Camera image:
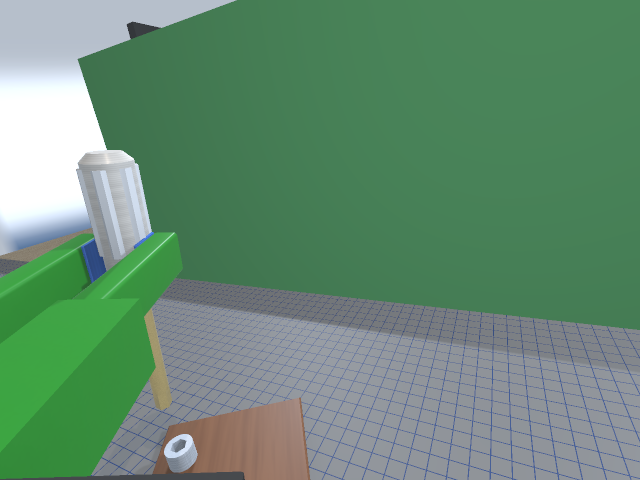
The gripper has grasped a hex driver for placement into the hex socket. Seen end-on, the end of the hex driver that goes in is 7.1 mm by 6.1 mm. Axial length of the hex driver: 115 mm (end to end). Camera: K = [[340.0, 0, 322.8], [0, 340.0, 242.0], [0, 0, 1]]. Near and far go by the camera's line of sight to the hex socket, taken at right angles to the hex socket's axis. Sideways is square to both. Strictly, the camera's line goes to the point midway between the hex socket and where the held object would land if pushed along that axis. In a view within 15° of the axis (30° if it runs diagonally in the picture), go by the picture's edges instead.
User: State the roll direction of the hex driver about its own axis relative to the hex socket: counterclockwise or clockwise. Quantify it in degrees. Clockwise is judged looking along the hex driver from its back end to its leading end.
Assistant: 7° clockwise
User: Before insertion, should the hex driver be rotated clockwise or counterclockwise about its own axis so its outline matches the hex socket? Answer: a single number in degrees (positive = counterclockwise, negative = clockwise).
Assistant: 7
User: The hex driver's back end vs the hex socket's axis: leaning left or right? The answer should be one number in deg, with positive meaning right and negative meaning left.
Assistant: 4
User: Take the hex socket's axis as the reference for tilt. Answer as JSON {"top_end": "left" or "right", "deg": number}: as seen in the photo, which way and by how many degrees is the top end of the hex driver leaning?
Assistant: {"top_end": "right", "deg": 4}
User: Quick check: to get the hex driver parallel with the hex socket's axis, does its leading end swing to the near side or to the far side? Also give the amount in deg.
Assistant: 6° to the near side
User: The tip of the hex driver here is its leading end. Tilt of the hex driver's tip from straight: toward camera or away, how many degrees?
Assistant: Away, 6°
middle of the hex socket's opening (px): (178, 445)
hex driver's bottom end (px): (164, 404)
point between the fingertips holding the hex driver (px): (133, 251)
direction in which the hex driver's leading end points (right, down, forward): [0.00, 0.93, 0.37]
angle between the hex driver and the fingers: 90°
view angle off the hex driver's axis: 48°
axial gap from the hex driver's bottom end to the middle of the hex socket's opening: 25 mm
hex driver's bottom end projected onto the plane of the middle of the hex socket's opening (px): (178, 445)
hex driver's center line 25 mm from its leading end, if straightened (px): (148, 360)
